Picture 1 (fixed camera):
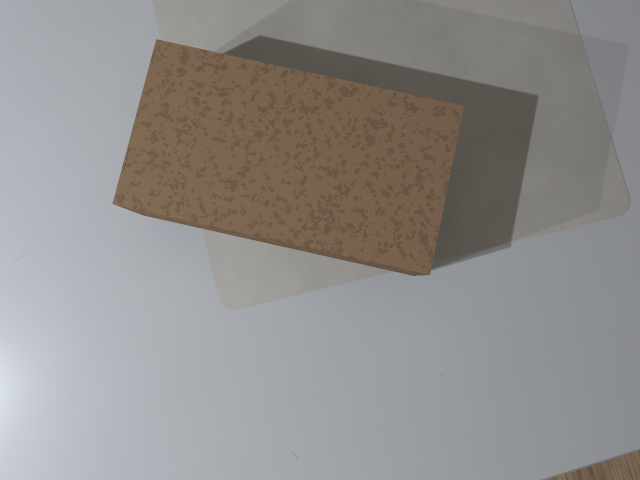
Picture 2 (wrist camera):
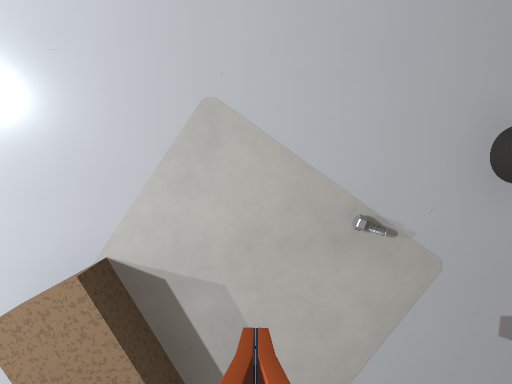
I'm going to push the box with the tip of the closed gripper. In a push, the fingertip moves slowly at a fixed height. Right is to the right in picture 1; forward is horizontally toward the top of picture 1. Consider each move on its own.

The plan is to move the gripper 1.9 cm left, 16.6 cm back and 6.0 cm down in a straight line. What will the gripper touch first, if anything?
Nothing

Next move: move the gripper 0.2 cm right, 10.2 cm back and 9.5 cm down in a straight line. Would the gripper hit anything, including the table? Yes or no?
No

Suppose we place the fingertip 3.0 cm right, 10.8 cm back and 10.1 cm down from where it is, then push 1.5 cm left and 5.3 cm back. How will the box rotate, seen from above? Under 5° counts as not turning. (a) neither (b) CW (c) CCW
b

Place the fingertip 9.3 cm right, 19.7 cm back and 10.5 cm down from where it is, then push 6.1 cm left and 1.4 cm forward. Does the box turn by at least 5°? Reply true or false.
false

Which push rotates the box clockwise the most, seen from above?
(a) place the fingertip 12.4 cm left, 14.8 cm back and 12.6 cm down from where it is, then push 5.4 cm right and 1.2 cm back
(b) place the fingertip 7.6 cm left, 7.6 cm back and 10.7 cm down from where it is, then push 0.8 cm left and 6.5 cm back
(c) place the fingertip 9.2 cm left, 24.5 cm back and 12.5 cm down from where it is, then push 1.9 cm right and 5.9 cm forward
(c)

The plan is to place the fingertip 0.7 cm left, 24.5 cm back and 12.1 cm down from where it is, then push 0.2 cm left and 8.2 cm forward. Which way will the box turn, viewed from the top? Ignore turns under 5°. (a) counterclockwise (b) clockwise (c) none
c

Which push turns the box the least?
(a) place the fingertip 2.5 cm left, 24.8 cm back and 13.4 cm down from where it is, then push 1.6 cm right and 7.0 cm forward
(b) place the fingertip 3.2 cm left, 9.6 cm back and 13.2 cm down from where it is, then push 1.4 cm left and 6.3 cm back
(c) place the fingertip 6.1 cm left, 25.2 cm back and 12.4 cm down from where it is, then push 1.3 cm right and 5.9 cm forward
(a)

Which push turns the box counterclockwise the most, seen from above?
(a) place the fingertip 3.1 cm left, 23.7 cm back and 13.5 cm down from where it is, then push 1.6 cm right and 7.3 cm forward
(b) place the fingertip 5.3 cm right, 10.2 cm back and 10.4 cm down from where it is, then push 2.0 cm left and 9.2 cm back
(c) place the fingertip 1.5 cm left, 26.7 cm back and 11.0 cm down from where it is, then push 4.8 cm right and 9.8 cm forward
(c)

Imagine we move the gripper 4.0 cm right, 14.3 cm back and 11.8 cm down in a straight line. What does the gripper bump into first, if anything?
The box

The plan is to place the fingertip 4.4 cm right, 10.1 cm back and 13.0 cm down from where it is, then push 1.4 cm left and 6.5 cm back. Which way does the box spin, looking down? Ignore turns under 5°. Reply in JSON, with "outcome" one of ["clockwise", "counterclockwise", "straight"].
{"outcome": "clockwise"}

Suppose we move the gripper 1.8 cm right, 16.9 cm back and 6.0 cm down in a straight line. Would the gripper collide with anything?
No
